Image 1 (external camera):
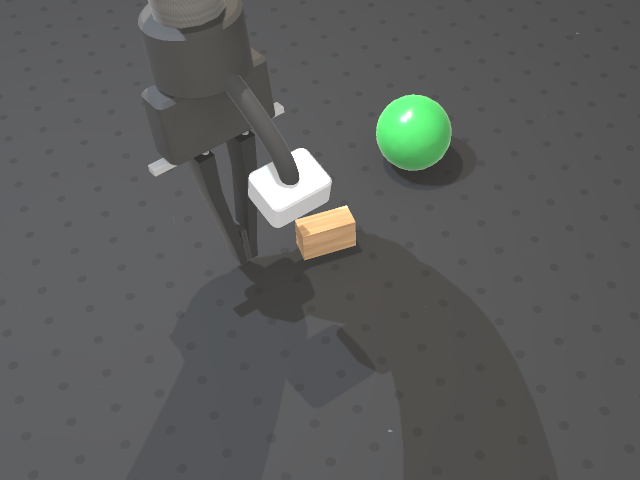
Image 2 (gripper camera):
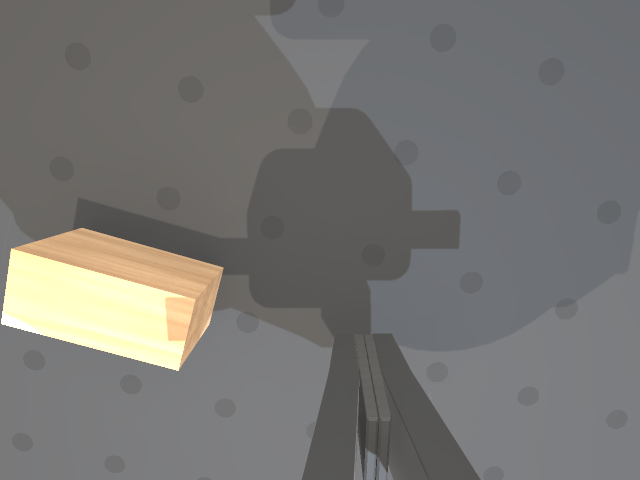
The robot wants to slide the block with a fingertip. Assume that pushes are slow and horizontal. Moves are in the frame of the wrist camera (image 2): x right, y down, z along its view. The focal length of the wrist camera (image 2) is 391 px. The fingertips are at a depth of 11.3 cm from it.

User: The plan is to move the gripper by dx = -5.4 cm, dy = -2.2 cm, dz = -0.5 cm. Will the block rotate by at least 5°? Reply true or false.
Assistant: true
